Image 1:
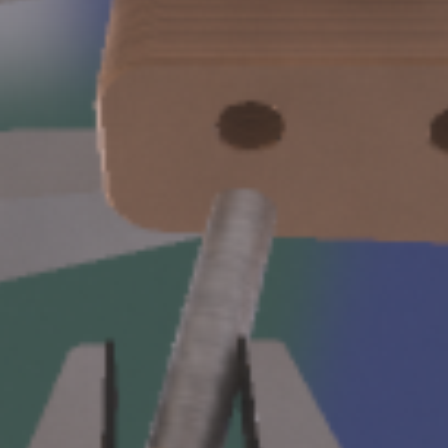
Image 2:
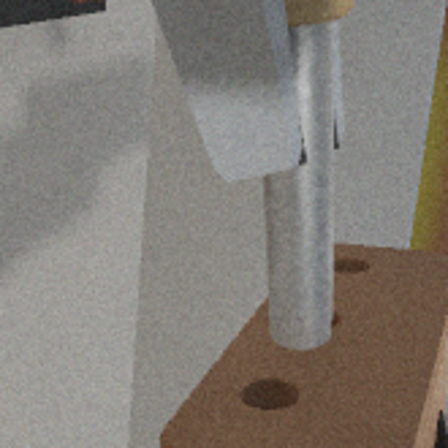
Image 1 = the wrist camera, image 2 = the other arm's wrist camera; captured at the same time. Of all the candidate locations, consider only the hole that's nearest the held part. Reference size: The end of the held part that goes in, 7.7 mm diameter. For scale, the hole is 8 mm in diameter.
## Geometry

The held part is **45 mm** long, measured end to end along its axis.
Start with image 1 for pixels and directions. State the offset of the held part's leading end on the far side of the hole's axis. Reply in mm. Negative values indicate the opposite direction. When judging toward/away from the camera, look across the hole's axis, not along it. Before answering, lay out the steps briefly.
Image 1: tip at (244, 210), hole at (249, 127)
Image 2: tip at (300, 332), hole at (269, 392)
Let g be the gap along the axis, d the offset away from image 1's camera, and s the offset to the right in image 1
s ≈ 0.0 mm
In image 1 it looks 9.9 mm out along the axis: 0.69 g + 0.72 d = 9.9
In image 2 it looks 7.7 mm out along the axis: 0.86 g - 0.17 d + 0.49 s = 7.7
Solving: g = 9.8 mm, d = 4.3 mm
Answer: 4.3
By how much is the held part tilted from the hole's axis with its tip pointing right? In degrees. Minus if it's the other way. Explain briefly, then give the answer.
Tip at (244, 210)
30 mm back along its center line: (192, 419)
If it were straight, that would be at (233, 424)
The difference has a component of 41.2 px left
At about 9.8 px/mm, that's 41.2 / 9.8 = 4.2 mm
Its rear end leans asin(4.2 / 30) = 8° that way, so its tip points right
Answer: 8
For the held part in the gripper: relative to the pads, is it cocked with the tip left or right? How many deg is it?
Right, 14°
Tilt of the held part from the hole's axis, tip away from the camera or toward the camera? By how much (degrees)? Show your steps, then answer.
If it were straight, the held part would be seen about 48° from end-on
It's seen about 49° from end-on
Its rear end leans 49 - 48 = 1° away from the camera, so its tip points toward the camera
Answer: Toward, 1°
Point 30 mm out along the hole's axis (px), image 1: (238, 324)
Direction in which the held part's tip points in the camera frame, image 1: [0.31, -0.75, 0.59]
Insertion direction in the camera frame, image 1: [0.17, -0.76, 0.63]
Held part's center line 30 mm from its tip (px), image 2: (295, 90)
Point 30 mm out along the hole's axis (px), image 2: (268, 170)
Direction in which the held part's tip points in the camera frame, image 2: [0.08, 0.81, 0.58]
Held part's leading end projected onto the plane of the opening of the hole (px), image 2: (299, 398)
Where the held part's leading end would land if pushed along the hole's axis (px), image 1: (247, 152)
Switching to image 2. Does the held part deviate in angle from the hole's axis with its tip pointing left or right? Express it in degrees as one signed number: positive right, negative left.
2
